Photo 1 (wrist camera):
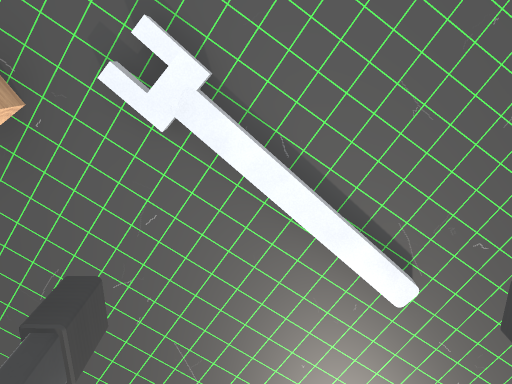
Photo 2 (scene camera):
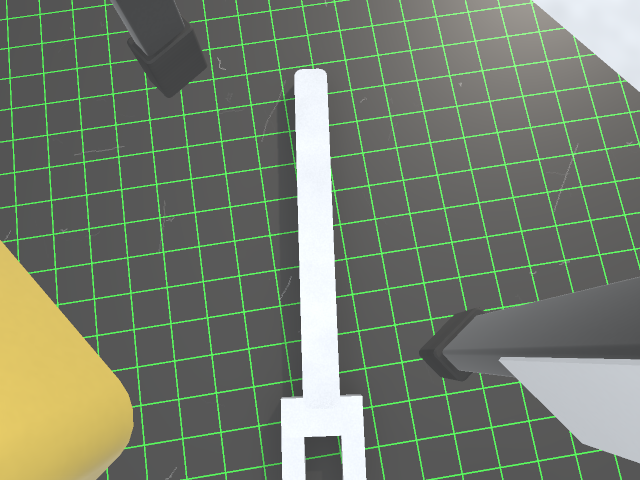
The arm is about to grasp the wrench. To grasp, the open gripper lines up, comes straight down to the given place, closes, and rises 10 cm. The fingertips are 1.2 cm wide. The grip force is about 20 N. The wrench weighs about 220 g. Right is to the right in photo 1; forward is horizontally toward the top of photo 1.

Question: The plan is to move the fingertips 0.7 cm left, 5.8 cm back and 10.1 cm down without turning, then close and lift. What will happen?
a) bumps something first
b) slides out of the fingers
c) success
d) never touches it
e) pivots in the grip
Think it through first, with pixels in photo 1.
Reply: Open fingertips: (177, 285) and (354, 286)
Their height above the table: 0.5 cm
Way in: a finger hits the wrench at (373, 279).
Answer: a
